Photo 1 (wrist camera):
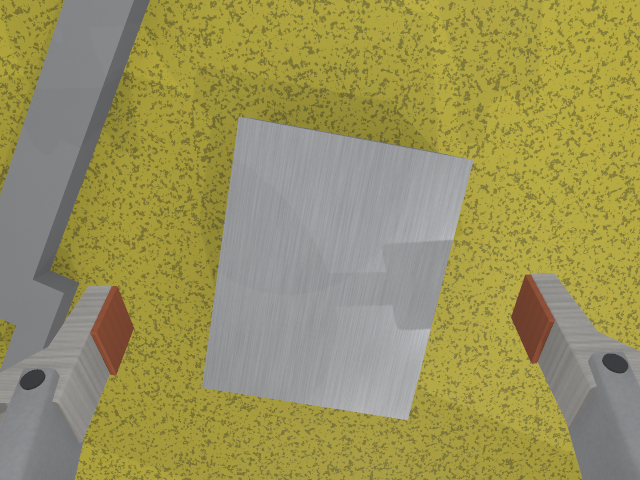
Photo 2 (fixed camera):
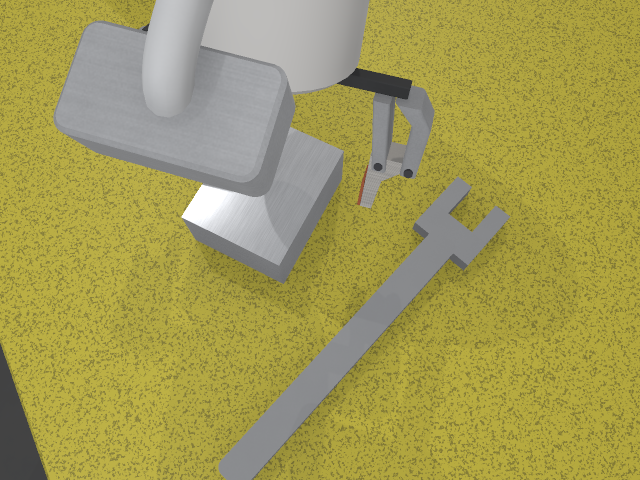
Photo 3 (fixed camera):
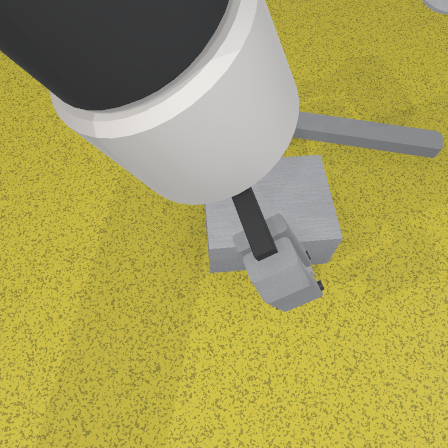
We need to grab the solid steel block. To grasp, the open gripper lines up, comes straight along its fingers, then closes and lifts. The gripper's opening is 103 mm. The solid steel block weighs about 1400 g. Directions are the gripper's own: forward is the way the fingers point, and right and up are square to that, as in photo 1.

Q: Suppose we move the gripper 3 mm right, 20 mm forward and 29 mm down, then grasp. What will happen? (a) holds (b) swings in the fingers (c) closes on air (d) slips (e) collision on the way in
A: b

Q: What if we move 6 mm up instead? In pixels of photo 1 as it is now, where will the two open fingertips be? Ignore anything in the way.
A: [120, 290] and [522, 279]

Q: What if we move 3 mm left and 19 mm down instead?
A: [132, 352] and [489, 342]

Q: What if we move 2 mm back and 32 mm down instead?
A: [153, 386] and [495, 376]

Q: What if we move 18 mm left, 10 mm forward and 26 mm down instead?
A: [101, 342] and [429, 333]
